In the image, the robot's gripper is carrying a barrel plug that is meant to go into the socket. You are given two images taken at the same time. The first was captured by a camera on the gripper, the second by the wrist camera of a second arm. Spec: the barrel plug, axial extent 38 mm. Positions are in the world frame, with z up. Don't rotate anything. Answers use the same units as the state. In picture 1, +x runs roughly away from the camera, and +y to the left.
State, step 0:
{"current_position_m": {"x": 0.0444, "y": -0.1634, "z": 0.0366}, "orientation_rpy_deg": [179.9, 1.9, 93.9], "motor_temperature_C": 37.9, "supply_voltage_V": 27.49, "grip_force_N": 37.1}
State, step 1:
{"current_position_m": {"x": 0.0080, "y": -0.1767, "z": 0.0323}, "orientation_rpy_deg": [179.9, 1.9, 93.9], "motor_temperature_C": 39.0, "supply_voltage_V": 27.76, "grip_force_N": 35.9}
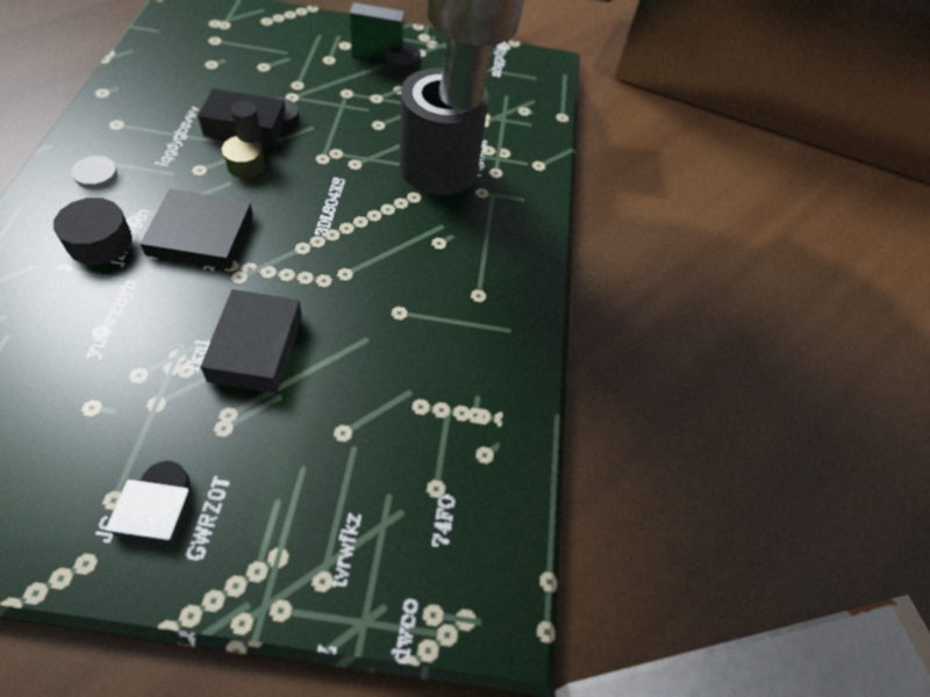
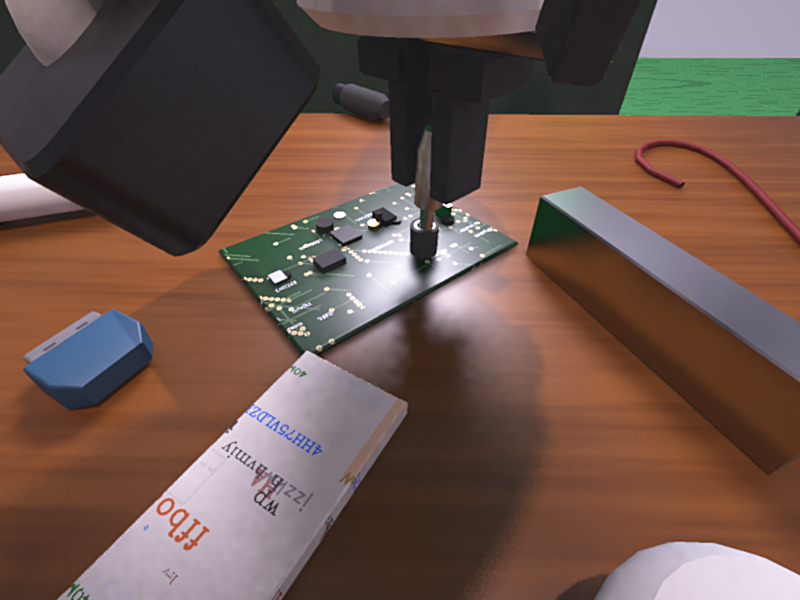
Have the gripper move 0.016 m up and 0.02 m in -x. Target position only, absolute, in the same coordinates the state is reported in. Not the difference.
{"x": -0.0120, "y": -0.1767, "z": 0.0483}
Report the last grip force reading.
35.9 N
